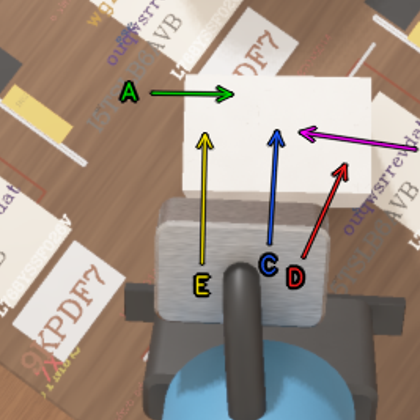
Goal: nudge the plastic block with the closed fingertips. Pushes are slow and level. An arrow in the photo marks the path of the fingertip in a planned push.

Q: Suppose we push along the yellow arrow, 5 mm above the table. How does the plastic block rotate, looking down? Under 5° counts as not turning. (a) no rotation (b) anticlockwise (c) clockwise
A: c
